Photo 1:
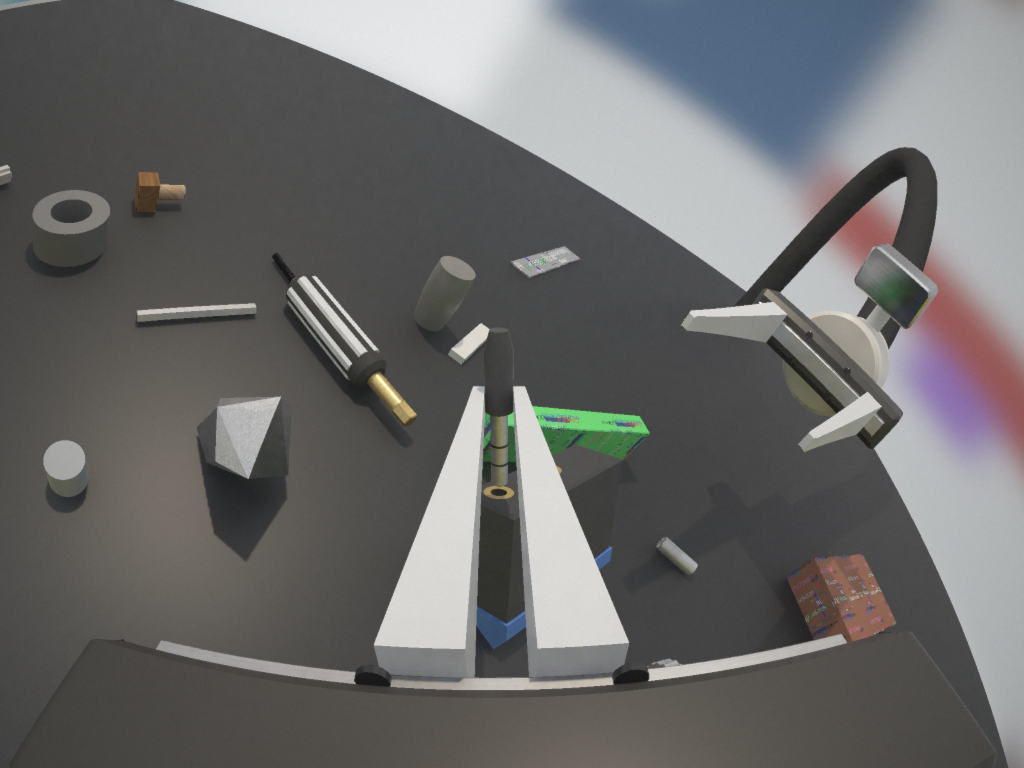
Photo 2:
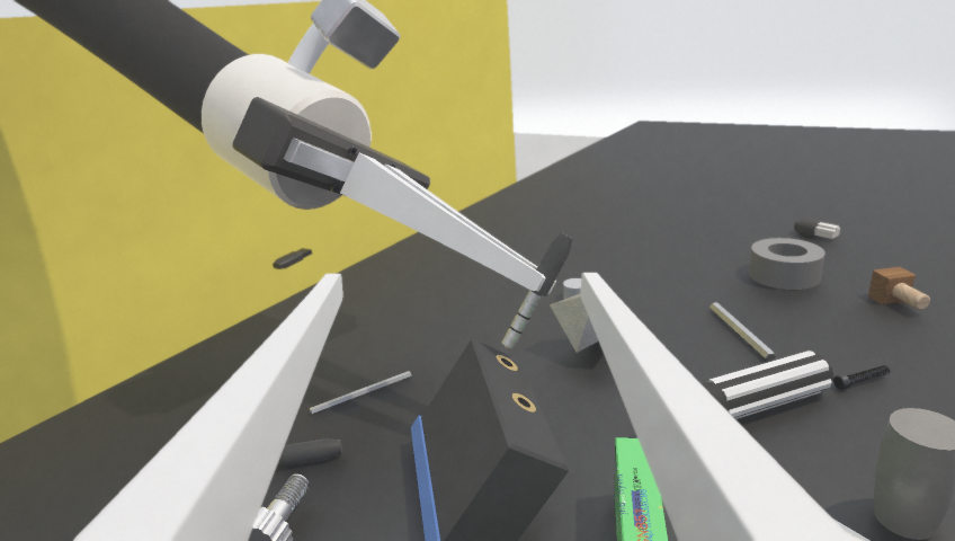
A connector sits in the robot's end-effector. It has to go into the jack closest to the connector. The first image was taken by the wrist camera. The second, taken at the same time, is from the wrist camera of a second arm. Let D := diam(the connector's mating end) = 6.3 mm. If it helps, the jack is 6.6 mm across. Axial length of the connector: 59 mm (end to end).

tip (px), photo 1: (499, 483)
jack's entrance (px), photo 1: (498, 492)
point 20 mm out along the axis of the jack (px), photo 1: (501, 444)
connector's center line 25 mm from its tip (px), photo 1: (499, 423)
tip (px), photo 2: (506, 347)
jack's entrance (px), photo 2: (506, 362)
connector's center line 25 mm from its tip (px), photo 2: (531, 300)
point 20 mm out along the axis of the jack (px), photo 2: (529, 328)
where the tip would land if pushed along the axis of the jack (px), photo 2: (500, 356)
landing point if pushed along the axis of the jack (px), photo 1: (498, 497)

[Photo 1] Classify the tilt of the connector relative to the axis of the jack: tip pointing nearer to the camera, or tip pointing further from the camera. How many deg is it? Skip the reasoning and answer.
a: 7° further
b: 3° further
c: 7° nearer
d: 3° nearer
a

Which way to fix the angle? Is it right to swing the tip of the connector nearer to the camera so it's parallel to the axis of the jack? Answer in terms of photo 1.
yes

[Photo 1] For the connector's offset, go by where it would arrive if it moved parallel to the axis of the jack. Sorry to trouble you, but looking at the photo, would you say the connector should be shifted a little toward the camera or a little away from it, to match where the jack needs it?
away

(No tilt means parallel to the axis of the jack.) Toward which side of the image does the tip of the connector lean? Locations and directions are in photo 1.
Right

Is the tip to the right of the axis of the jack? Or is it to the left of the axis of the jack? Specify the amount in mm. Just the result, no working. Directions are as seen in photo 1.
0.2 mm right
